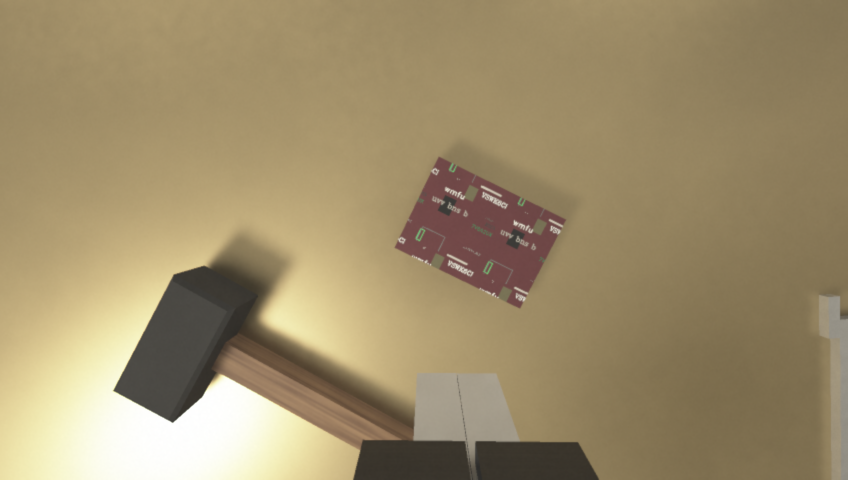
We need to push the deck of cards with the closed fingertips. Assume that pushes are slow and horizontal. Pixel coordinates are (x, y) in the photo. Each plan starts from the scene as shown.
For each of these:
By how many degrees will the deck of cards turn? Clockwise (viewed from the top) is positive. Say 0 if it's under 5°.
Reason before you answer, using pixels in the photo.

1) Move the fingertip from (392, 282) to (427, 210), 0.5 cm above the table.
Center of mass: (478, 232)
Looking along the push, its line passes 3.9 cm left of the center of mass.
Pushing on the left turns it clockwise.
Answer: 36

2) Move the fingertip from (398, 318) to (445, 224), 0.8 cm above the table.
Center of mass: (478, 232)
Looking along the push, its line passes 2.4 cm left of the center of mass.
Pushing on the left turns it clockwise.
Answer: 30

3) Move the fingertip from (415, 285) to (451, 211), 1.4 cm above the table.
Center of mass: (478, 232)
Looking along the push, its line passes 2.4 cm left of the center of mass.
Pushing on the left turns it clockwise.
Answer: 38

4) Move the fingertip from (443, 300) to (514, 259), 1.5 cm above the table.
Center of mass: (478, 232)
Looking along the push, its line passes 2.9 cm right of the center of mass.
Pushing on the right turns it counterclockwise.
Answer: -36

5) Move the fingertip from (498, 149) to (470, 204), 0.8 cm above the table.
Center of mass: (478, 232)
Looking along the push, its line passes 1.4 cm right of the center of mass.
Pushing on the right turns it counterclockwise.
Answer: -24

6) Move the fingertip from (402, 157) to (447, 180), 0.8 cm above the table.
Center of mass: (478, 232)
Looking along the push, its line passes 2.4 cm left of the center of mass.
Pushing on the left turns it clockwise.
Answer: 11
